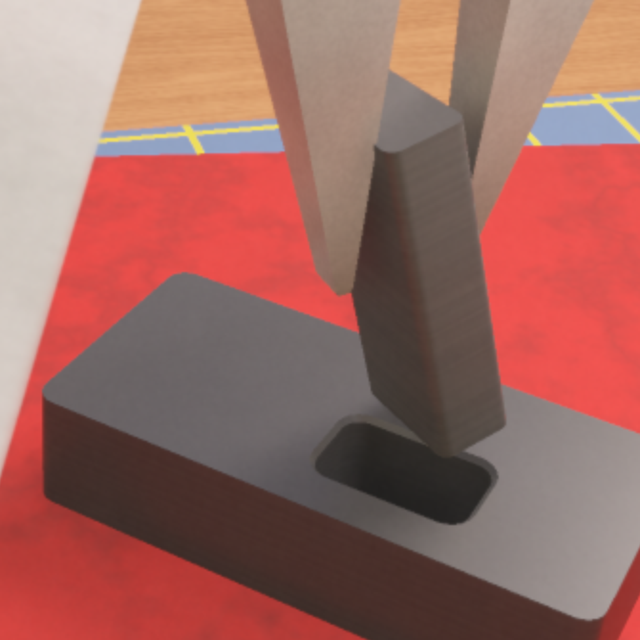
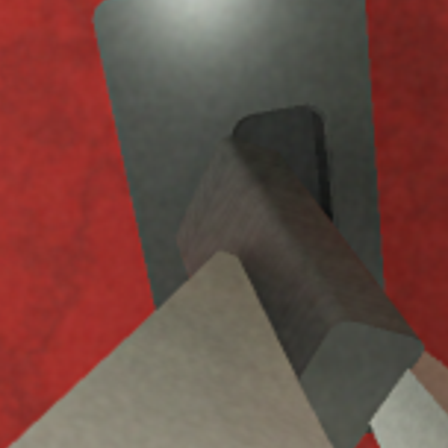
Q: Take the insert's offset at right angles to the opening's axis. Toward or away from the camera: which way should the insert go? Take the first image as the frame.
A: Toward the camera
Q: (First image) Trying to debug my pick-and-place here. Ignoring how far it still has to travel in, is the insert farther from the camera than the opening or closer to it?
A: Farther
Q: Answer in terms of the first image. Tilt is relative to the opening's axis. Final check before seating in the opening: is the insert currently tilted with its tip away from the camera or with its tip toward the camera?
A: It is tilted with its tip 5° away from the camera.
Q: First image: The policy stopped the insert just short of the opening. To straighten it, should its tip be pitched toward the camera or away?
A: Its tip should be pitched toward the camera.
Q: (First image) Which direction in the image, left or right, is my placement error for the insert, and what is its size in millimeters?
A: Right, 3.6 mm
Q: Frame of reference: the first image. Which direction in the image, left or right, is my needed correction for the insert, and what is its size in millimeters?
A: Left, 3.6 mm
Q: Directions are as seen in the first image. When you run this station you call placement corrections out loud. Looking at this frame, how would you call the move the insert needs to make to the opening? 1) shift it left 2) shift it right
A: 1
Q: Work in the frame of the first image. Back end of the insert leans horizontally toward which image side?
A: Left
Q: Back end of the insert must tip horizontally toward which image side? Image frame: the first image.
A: Right
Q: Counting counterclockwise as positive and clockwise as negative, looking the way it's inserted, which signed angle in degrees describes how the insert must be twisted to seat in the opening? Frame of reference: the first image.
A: 32°
